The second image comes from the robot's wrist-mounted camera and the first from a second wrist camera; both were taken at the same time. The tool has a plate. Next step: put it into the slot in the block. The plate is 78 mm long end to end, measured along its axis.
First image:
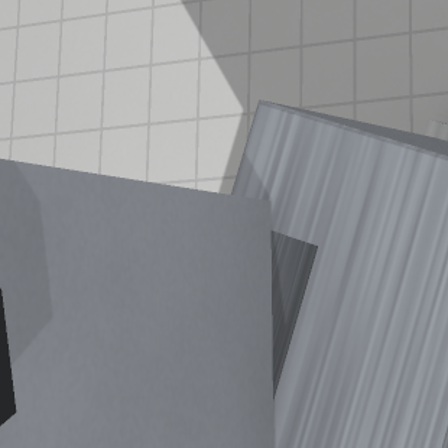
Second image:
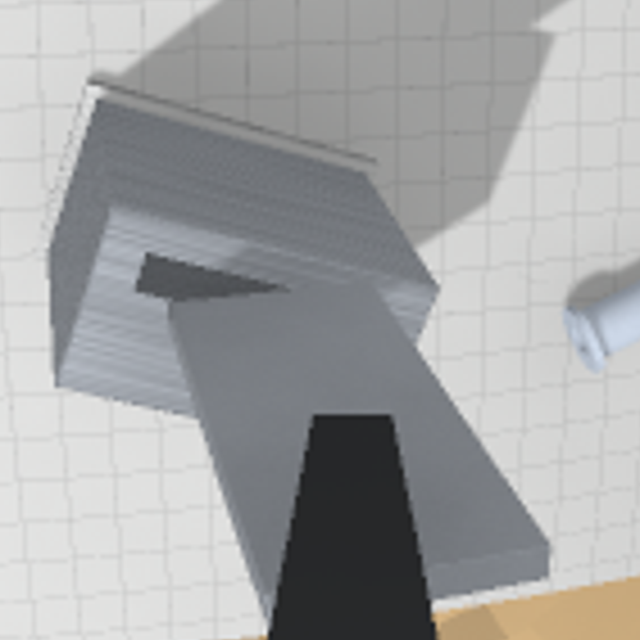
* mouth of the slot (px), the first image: [247, 390]
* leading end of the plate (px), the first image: [253, 352]
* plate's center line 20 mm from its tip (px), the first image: [150, 354]
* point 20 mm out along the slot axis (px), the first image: [147, 404]
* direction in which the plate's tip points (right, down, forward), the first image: [0.38, 0.24, 0.89]
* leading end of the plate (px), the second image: [270, 305]
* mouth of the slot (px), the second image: [244, 297]
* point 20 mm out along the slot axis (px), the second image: [264, 356]
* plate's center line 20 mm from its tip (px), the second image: [298, 360]
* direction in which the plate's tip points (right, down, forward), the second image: [-0.25, -0.23, 0.94]
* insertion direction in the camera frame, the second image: [-0.22, -0.25, 0.94]
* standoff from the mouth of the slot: 1 mm
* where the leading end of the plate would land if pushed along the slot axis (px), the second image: [269, 302]
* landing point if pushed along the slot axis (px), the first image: [257, 351]

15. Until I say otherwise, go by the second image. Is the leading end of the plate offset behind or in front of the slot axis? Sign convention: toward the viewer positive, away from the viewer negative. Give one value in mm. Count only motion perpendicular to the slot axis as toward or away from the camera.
-2

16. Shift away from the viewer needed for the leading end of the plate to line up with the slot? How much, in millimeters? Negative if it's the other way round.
-2

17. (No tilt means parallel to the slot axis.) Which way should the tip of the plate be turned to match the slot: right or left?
Right

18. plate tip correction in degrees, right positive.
2

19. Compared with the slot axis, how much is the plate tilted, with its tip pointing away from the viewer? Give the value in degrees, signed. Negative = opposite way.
1

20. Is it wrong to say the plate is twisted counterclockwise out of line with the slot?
No

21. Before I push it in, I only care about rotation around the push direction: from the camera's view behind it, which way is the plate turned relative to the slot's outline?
Counterclockwise

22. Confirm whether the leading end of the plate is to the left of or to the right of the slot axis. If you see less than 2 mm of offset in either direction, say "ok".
right

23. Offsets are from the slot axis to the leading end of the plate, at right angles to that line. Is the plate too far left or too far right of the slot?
right

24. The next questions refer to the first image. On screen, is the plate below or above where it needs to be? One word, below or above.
above

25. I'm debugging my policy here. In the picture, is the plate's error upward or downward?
Upward
